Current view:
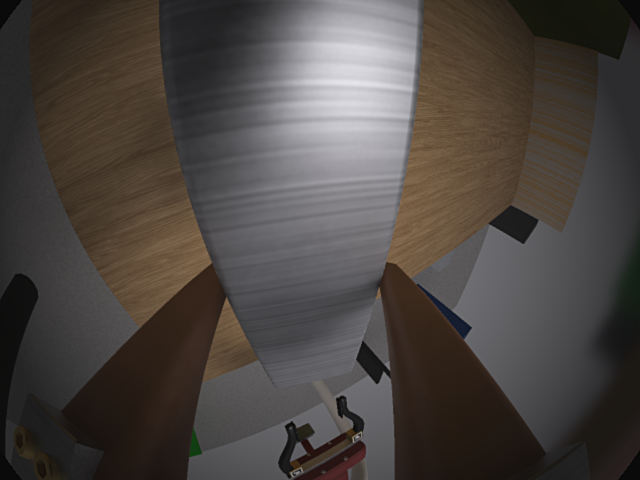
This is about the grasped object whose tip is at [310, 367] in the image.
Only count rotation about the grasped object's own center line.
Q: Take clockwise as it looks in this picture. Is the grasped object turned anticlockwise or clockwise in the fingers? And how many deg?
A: 17 degrees anticlockwise
